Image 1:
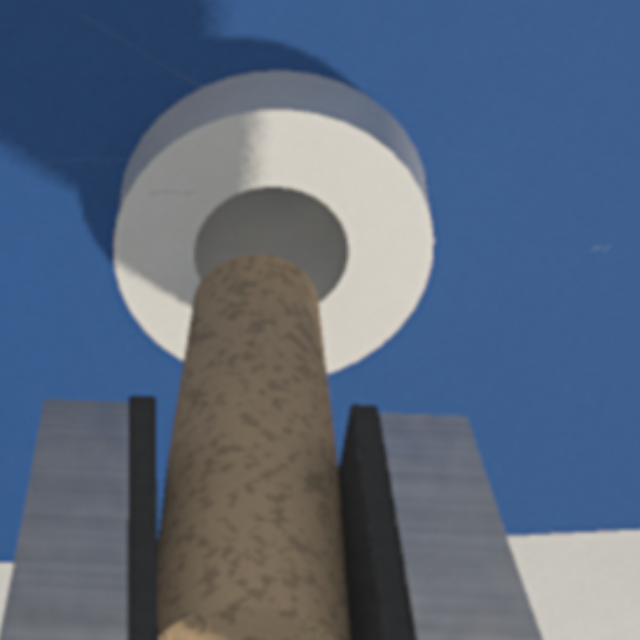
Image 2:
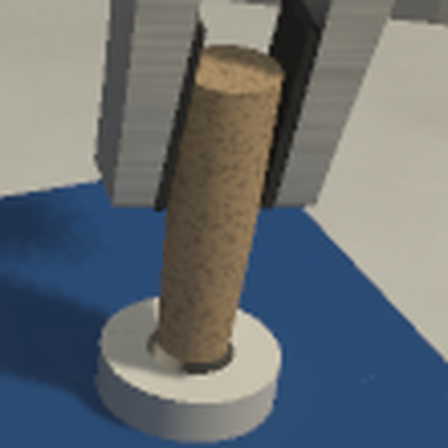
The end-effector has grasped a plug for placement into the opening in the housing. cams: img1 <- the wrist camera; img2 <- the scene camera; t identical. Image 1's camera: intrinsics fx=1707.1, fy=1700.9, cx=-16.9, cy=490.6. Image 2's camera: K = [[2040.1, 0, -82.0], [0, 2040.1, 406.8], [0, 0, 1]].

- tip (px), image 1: (255,308)
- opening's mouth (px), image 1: (270,254)
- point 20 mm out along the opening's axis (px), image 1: (269,407)
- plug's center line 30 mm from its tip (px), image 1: (249,567)
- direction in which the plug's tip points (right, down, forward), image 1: [0.13, -0.62, 0.77]
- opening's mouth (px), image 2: (190,348)
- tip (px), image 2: (193,341)
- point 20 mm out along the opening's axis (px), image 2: (208,221)
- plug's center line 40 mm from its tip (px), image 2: (232,69)
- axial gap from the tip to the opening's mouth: 3.3 mm
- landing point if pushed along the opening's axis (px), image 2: (190,361)
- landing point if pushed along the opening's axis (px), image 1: (255,285)
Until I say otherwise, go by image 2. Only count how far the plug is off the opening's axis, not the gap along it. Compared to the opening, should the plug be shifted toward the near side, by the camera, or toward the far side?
Toward the far side, 3.0 mm.
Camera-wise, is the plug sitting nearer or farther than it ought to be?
nearer
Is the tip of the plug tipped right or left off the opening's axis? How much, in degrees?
0°
